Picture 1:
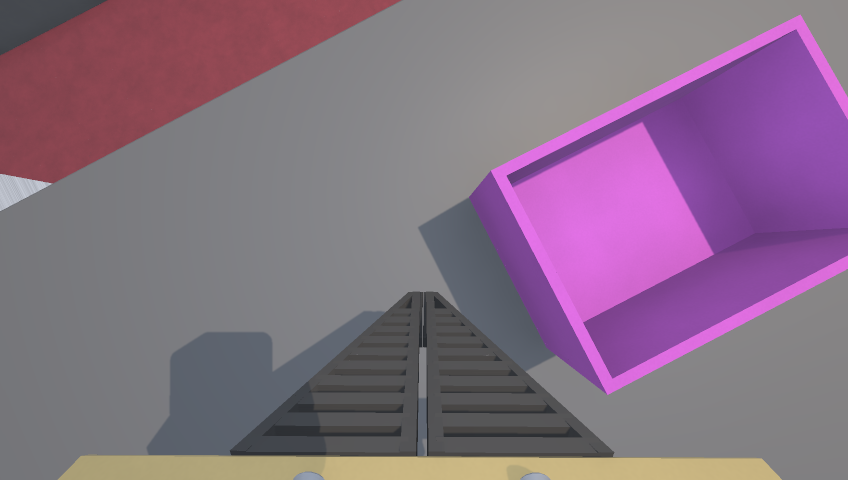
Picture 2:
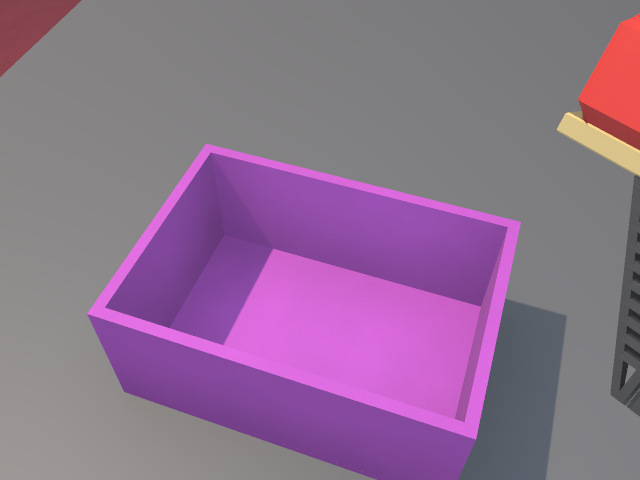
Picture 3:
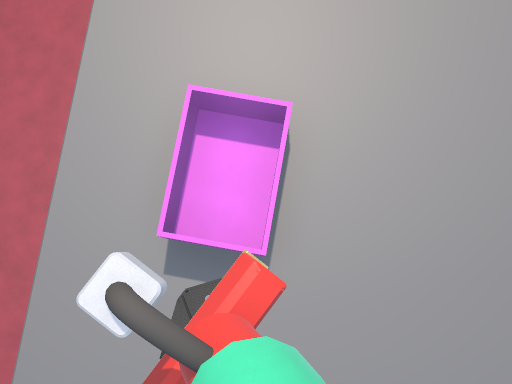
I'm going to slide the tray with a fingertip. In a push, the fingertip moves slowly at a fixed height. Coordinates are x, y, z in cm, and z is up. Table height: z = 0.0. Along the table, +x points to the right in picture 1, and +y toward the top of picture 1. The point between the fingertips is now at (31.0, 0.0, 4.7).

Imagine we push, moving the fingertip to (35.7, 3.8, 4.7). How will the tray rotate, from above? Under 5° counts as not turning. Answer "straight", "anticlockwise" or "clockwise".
clockwise

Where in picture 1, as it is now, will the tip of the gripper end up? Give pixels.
(551, 191)

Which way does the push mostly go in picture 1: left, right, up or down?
right

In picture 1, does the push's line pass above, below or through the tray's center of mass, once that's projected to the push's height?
Above it

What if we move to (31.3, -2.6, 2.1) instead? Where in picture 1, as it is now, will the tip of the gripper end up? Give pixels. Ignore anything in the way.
(430, 347)

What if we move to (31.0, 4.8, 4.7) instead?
(423, 163)

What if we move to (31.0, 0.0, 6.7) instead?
(423, 303)

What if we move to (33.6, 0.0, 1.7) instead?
(480, 287)
